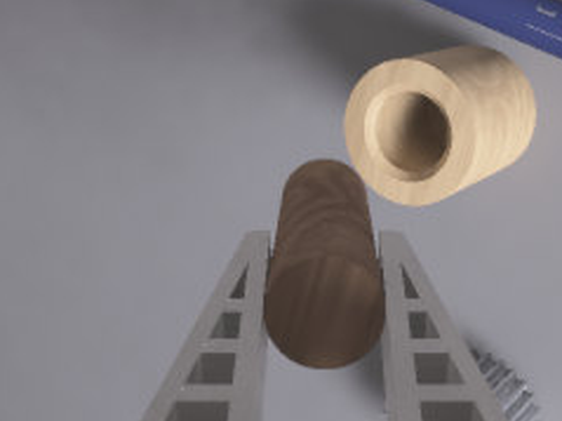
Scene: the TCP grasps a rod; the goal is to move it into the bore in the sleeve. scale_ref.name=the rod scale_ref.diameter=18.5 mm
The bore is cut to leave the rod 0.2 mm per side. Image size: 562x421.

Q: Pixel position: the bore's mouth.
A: (406, 133)
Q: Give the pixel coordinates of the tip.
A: (324, 200)
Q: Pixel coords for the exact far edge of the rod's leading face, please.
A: (287, 220)
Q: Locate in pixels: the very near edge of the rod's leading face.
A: (361, 179)
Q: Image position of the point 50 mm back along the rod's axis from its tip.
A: (324, 286)
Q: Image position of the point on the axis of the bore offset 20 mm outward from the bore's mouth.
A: (360, 149)
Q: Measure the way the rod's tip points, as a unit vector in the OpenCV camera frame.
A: [0.00, -0.26, 0.97]
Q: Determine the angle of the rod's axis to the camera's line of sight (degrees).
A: 16.4 deg
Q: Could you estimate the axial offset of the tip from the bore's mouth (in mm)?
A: 20.2 mm
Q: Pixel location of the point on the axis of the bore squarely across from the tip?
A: (359, 150)
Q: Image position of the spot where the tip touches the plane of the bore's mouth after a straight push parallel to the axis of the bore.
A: (372, 180)
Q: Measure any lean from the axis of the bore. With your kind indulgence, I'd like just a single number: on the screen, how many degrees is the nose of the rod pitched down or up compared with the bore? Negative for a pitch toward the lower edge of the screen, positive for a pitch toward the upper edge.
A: +14.2°
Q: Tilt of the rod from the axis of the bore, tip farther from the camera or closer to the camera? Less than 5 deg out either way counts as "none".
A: farther
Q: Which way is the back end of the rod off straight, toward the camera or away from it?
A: Toward the camera, by 30.9°.
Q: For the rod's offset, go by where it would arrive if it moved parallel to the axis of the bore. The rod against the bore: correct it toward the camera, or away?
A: toward the camera
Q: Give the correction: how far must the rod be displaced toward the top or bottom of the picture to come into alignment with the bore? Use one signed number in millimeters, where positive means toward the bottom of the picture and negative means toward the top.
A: -7.3 mm
